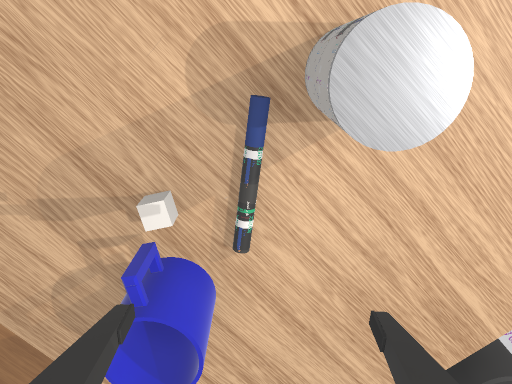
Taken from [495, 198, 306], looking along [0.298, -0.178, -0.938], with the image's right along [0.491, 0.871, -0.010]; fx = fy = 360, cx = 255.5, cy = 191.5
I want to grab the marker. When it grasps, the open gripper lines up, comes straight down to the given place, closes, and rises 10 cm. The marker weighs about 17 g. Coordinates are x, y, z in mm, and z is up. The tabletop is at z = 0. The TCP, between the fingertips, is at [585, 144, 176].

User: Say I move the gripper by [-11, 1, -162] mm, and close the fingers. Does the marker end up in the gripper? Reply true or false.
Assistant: false

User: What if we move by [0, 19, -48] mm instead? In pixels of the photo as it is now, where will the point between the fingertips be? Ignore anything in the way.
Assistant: [283, 242]

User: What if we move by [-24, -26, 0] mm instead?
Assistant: [172, 297]

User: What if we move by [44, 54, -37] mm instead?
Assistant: [379, 286]
